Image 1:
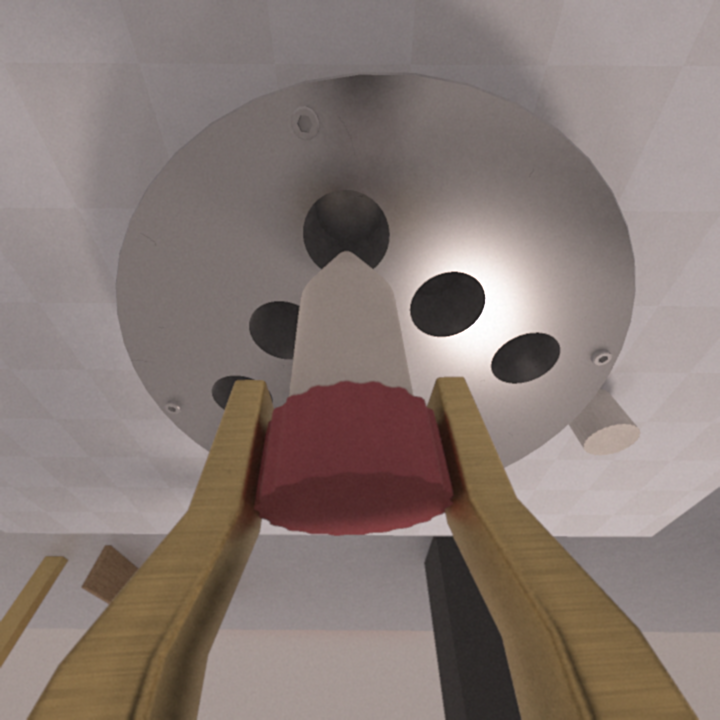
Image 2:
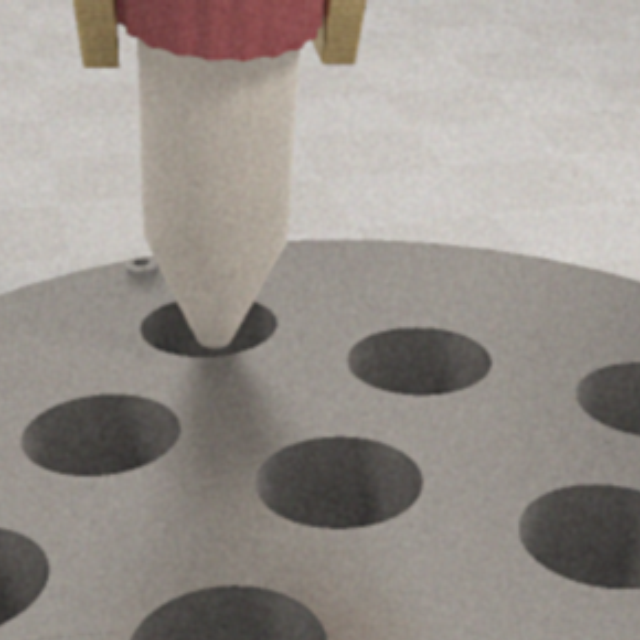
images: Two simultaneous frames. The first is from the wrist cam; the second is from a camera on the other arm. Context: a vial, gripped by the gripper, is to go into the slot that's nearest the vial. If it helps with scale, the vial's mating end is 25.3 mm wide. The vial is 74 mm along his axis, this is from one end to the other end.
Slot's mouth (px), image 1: [346, 237]
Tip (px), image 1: [346, 260]
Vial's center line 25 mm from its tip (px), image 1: [348, 312]
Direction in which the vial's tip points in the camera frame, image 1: [-0.05, -0.75, 0.66]
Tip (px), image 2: [214, 338]
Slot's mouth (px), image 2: [209, 325]
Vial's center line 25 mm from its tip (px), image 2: [216, 219]
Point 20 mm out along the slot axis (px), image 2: [201, 225]
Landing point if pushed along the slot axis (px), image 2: [214, 341]
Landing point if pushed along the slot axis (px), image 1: [346, 259]
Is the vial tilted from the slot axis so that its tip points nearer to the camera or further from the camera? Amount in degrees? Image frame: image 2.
Further, 9°
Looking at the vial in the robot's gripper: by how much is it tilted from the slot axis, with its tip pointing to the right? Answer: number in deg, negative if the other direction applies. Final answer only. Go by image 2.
-4
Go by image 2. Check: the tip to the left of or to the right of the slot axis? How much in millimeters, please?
Right, 1 mm
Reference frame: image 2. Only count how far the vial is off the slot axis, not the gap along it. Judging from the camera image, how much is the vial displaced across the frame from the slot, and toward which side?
1 mm toward the right
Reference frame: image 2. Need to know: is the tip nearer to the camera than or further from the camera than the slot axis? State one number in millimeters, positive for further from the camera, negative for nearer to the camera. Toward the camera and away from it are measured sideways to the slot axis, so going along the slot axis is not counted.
-7
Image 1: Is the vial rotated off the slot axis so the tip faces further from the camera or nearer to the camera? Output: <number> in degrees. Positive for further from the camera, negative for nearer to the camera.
-9
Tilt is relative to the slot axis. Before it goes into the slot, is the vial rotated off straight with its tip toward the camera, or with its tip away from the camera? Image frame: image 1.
It's rotated with its tip toward the camera.
